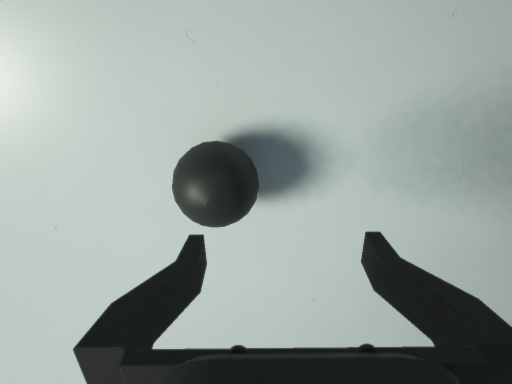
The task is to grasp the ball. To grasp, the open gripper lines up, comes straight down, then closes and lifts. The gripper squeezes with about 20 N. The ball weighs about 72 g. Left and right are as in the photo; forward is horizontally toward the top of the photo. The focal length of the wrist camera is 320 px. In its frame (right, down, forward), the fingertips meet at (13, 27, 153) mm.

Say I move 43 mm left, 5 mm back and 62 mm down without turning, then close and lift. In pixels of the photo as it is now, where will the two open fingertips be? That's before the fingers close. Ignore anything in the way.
(155, 198) and (268, 196)

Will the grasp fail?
Yes.

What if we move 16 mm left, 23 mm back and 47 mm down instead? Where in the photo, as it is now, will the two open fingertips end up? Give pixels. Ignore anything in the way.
(194, 234) and (311, 232)

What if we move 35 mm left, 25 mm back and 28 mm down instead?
(157, 255) and (283, 253)

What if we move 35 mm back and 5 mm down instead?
(211, 296) and (350, 294)

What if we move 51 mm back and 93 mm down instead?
(227, 232) and (319, 230)

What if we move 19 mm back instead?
(208, 280) and (357, 278)

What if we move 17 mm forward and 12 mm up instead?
(198, 233) and (377, 231)

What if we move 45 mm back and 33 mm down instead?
(218, 276) and (337, 274)

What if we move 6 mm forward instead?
(204, 238) and (365, 236)
